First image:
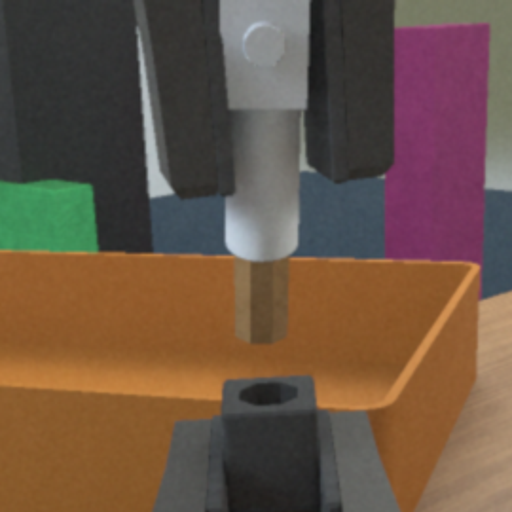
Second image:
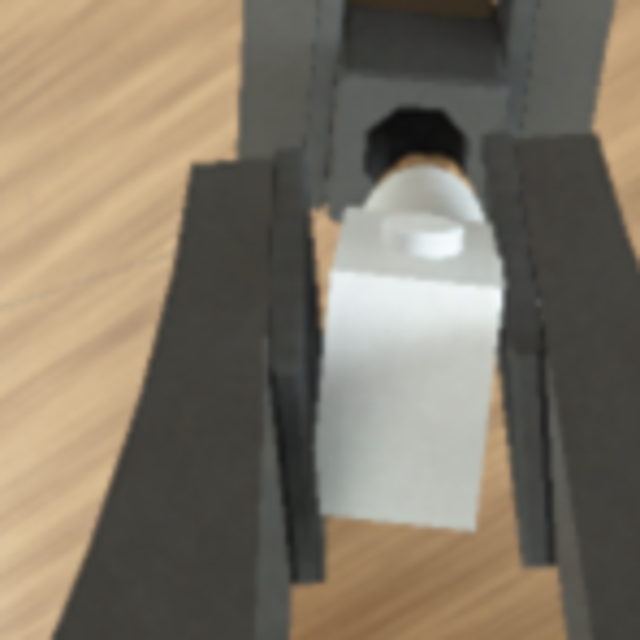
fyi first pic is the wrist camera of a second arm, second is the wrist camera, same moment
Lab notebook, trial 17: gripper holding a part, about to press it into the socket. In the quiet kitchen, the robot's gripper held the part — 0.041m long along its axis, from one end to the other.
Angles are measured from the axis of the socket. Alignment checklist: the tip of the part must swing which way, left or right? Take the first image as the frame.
right
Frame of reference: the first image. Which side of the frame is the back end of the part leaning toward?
Right
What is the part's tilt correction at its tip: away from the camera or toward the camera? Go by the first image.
The tip needs 9° toward the camera.
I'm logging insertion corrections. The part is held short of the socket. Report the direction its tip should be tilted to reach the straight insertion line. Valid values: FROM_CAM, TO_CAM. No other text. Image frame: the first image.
TO_CAM
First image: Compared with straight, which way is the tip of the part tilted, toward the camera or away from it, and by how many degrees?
Away from the camera, 9°
